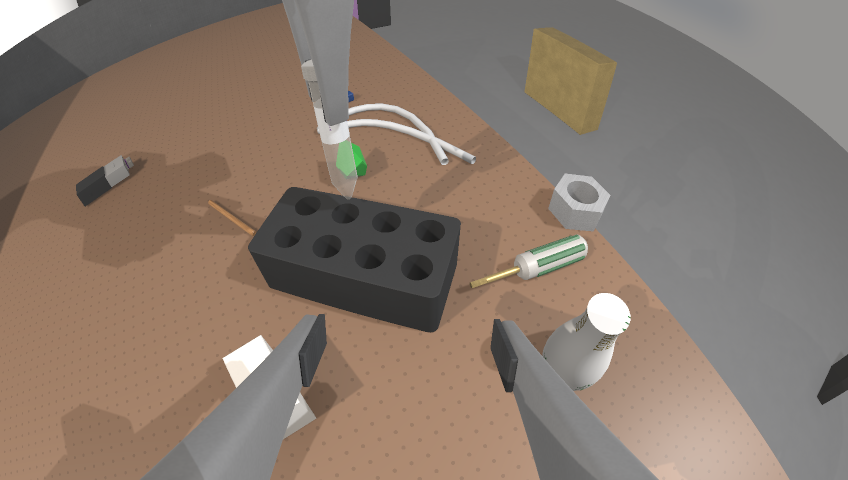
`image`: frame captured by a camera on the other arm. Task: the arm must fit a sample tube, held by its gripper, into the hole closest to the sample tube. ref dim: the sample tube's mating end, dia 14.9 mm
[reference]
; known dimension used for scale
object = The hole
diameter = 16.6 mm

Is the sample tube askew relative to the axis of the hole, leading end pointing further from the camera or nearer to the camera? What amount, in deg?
Nearer, 6°
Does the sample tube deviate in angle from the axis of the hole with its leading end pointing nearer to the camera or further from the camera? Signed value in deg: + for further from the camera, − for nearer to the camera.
-6
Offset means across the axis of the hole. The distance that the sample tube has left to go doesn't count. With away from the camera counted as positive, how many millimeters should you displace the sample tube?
-2.9 mm
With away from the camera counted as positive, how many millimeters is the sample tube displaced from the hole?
2.9 mm
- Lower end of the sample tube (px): [348, 197]
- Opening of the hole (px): [345, 213]
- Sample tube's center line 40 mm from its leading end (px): [335, 137]
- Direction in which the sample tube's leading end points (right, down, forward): [0.05, 0.71, 0.70]
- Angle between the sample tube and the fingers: 10°
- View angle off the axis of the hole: 45°
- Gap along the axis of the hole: 9.2 mm
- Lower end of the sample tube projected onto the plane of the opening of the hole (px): [350, 208]
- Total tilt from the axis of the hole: 6°
